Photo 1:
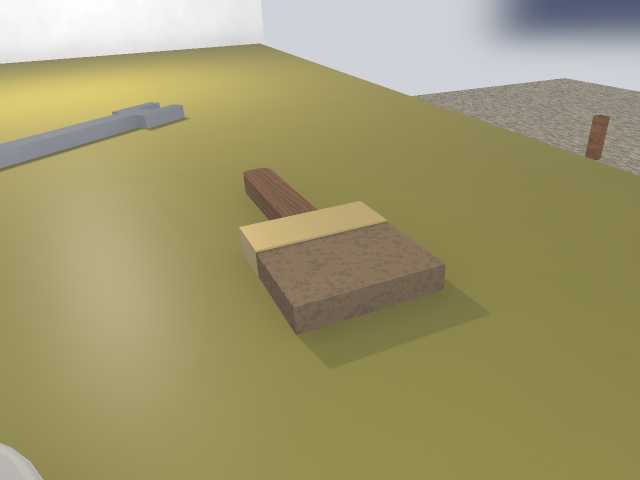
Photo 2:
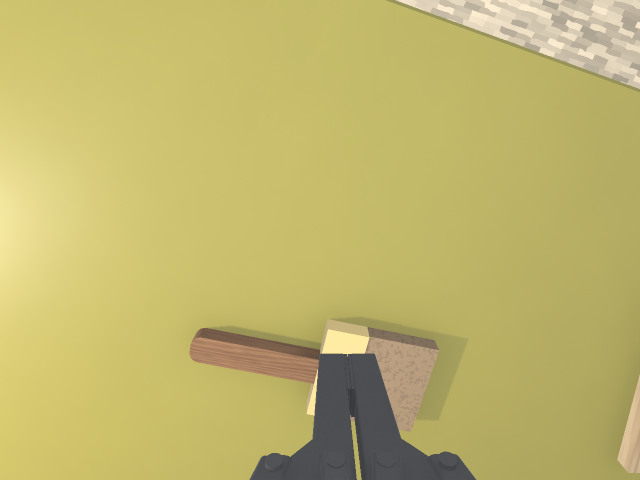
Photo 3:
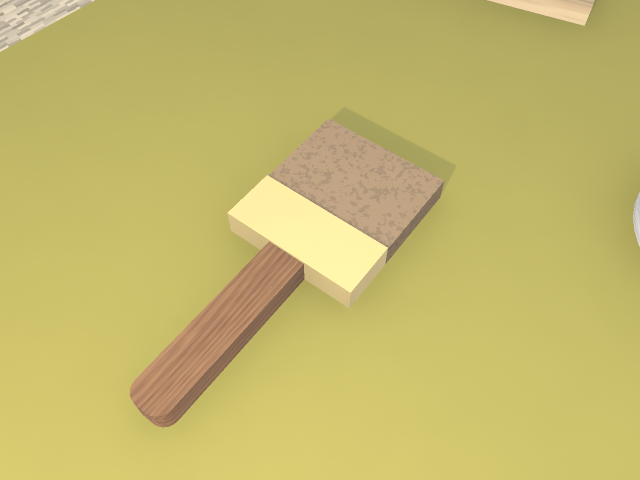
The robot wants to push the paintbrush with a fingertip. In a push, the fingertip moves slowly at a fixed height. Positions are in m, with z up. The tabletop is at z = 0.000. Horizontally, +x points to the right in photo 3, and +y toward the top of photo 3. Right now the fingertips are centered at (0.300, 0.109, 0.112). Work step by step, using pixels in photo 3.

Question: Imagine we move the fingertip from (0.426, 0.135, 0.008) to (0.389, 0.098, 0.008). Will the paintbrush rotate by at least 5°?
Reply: Center of mass: (304, 241)
Path: (431, 138) to (355, 200)
Looking along the push, its line passes 0.001 m left of the center of mass.
That leaves almost no lever to turn it.
Answer: No.
